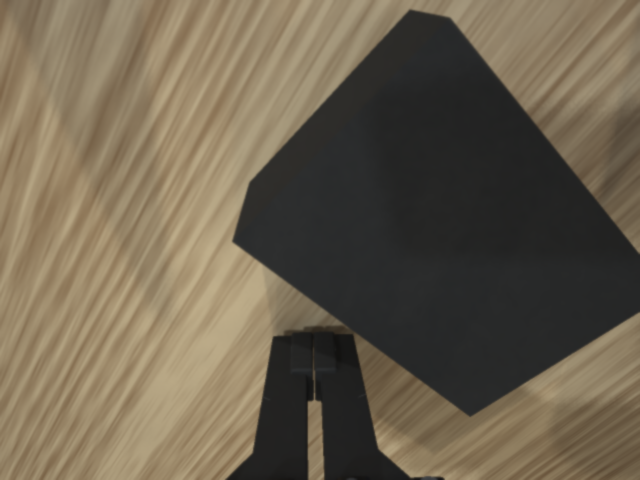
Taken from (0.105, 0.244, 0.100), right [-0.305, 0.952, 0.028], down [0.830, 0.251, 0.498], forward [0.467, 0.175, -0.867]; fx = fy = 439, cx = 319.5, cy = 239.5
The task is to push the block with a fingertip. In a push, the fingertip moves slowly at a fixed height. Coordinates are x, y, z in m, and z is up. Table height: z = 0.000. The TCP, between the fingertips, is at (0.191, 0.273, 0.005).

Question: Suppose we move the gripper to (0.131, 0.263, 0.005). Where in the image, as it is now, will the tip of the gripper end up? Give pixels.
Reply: (352, 146)

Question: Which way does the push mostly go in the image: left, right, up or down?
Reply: up

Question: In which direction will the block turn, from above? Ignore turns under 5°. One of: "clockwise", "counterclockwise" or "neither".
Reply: clockwise

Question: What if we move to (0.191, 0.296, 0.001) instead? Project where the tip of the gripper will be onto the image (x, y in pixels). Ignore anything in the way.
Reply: (386, 354)
